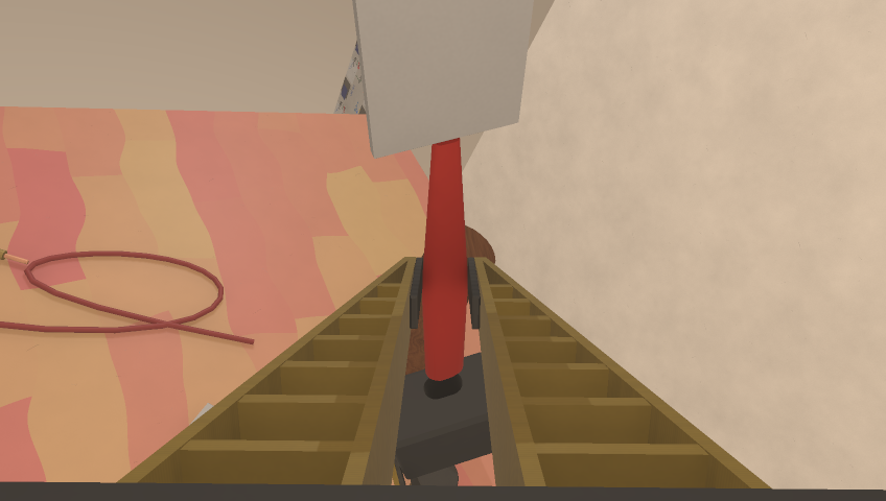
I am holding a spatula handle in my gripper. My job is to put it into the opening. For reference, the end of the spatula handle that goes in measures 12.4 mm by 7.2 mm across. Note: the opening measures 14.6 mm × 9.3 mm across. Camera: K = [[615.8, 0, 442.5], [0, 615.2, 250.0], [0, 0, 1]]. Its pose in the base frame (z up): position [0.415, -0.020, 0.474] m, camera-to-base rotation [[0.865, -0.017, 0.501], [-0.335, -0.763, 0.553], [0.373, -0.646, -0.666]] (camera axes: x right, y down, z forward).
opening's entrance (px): (443,385)
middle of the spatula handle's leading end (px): (444,373)
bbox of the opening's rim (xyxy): [423, 371, 462, 399]
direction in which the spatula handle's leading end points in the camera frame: [0.00, 0.62, 0.79]
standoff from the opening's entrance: 26.9 mm
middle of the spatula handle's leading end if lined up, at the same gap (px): (434,351)
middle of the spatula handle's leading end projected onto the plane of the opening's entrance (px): (451,405)

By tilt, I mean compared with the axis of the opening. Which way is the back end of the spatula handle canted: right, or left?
It's canted right.

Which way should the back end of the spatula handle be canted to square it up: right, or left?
It should be canted left.

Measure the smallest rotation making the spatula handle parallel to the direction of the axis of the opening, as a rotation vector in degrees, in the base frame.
[-1, -6, 0]

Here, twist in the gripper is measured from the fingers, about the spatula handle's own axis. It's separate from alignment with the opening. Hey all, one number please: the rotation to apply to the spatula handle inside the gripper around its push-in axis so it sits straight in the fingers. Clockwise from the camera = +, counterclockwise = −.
21°

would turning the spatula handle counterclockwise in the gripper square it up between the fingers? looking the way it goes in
no

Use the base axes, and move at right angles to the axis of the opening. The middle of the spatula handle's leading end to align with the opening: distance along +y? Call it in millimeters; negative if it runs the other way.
+8.7

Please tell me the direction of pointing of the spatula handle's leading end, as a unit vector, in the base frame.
[0.38, -0.04, -0.92]

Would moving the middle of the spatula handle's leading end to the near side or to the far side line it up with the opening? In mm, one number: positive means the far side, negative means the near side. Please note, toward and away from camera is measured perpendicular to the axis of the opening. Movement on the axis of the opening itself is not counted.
+8.6
